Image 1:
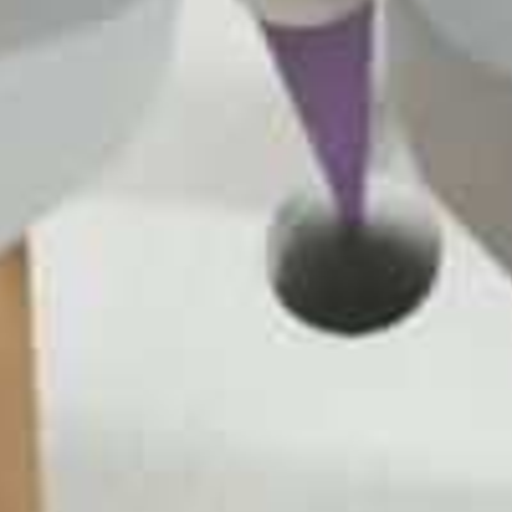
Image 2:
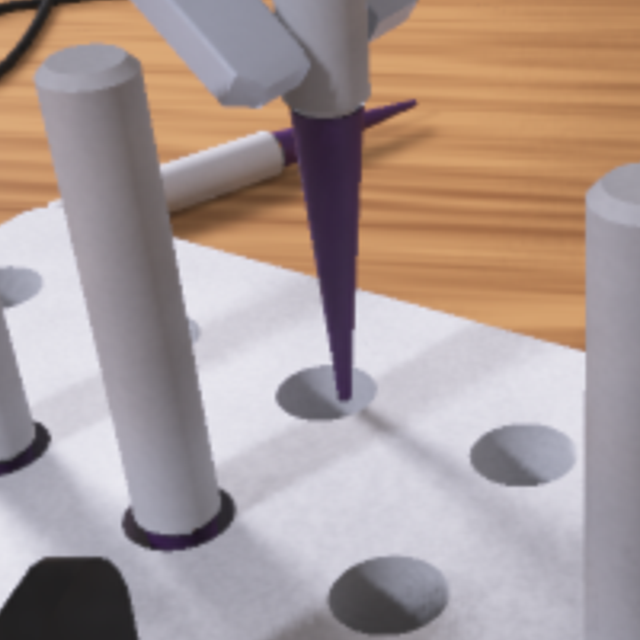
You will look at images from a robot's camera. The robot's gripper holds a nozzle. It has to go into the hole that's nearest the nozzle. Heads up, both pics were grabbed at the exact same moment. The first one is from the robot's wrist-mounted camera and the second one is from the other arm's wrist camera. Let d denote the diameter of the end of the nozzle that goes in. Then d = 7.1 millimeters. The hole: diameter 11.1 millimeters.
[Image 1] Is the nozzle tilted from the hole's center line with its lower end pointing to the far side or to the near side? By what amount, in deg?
2° to the near side

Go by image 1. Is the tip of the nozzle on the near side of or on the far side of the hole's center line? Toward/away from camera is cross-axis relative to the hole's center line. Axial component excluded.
far side

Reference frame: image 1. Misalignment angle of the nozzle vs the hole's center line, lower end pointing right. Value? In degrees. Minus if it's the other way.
1

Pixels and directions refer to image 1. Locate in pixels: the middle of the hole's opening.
(352, 252)

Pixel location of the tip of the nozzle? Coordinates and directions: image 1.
(352, 211)

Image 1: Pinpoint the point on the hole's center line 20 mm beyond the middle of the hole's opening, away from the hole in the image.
(336, 131)

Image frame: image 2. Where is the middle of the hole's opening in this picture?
(326, 392)

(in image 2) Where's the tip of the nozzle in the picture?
(344, 398)

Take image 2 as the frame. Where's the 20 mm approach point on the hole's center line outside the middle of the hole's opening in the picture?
(306, 225)

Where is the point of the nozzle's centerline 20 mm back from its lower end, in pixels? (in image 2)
(334, 230)

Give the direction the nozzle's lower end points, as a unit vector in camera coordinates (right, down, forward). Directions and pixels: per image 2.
[-0.01, 0.78, 0.62]

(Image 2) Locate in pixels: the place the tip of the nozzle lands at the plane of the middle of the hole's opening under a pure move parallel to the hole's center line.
(344, 399)

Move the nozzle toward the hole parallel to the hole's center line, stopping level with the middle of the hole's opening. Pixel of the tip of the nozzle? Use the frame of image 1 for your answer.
(352, 212)

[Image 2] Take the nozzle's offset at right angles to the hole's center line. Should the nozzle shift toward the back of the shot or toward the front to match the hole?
Toward the back

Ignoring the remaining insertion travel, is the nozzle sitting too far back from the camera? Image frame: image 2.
No.

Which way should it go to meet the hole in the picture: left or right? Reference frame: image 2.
Left
